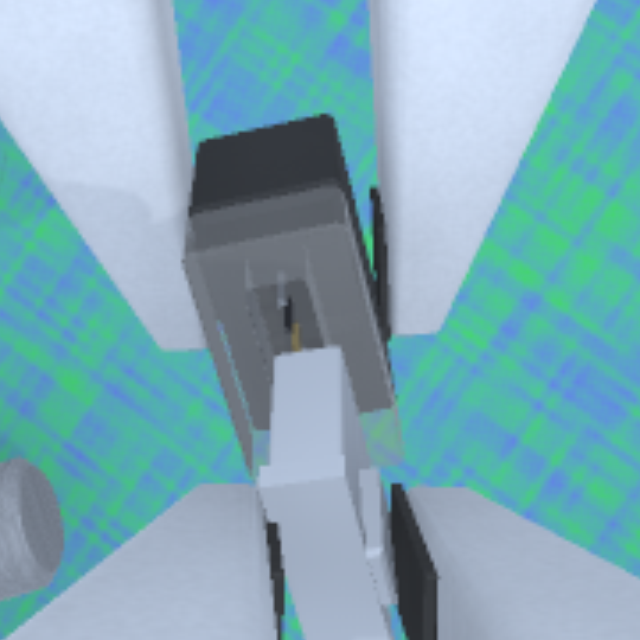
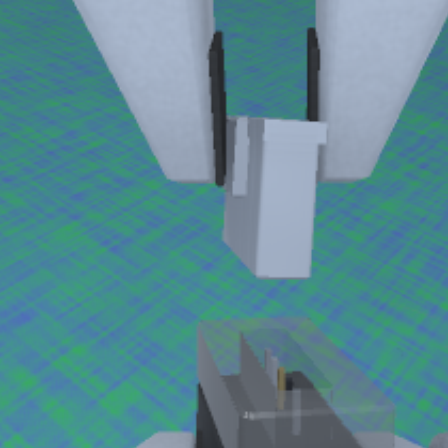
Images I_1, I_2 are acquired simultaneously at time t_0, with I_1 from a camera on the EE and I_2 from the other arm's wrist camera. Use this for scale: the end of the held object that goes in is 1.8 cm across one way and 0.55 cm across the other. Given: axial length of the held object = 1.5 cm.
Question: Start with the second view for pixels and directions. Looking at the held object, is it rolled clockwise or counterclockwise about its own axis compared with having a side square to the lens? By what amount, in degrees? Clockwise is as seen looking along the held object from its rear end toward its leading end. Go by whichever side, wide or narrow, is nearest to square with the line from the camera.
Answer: 14° counterclockwise
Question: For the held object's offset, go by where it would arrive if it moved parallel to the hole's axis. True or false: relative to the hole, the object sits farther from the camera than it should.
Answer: False
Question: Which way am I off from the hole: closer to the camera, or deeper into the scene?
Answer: Closer to the camera.
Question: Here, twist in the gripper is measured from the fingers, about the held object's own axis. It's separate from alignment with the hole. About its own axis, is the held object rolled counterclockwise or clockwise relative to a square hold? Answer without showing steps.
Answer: Counterclockwise
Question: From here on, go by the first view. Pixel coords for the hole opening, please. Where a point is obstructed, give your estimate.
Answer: (297, 365)
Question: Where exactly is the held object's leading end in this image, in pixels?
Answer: (330, 435)
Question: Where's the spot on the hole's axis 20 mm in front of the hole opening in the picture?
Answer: (303, 532)
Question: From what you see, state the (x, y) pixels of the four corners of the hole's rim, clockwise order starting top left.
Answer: (242, 290), (305, 277), (349, 436), (289, 447)
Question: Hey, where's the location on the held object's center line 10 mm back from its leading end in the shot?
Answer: (331, 529)
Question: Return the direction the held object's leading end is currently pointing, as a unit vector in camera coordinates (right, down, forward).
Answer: [0.07, -0.39, 0.92]
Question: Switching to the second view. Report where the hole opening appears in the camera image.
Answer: (281, 355)
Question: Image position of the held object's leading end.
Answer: (261, 258)
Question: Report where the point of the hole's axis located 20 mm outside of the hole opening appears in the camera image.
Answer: (285, 178)
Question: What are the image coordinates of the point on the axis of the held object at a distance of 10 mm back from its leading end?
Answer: (267, 167)
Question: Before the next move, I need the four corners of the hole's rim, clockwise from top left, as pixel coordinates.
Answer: (239, 329), (284, 328), (334, 387), (278, 391)
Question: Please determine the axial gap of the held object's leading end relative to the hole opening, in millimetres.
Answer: 11.3
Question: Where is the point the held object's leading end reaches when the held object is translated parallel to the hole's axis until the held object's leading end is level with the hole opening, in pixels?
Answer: (259, 360)
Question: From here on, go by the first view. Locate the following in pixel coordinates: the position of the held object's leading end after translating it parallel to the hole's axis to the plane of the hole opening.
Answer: (324, 350)
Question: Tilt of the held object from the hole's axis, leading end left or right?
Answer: Right
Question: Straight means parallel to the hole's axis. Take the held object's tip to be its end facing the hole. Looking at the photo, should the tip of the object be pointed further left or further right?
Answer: It should be pointed further left.
